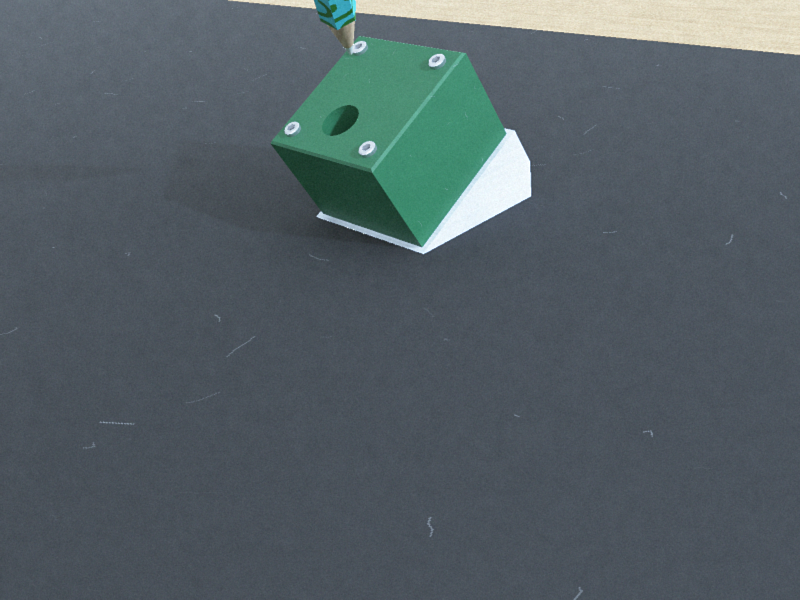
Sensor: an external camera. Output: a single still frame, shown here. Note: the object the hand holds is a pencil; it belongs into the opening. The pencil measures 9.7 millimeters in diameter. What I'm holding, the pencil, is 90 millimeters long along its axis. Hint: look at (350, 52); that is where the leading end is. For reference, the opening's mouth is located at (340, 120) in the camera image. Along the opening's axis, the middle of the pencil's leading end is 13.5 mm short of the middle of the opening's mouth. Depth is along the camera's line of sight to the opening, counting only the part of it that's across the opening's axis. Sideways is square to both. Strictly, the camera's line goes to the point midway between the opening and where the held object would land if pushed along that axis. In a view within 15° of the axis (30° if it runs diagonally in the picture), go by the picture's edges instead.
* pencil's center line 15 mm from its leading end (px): (341, 23)
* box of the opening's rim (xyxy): [322, 105, 358, 135]
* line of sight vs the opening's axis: 55°
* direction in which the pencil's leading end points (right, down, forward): [0.10, 0.25, 0.96]
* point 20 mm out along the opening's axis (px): (303, 65)
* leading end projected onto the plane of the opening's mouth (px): (373, 90)
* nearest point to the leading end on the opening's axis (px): (315, 83)
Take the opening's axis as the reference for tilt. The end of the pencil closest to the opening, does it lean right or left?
It leans left.
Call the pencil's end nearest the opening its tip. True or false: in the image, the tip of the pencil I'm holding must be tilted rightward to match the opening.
True
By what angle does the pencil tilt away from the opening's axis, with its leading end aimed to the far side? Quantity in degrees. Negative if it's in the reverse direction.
30
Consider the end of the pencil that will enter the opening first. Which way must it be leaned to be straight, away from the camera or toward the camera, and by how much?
Toward the camera, 30°
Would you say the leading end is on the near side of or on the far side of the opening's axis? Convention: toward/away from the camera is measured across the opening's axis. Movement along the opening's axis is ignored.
far side
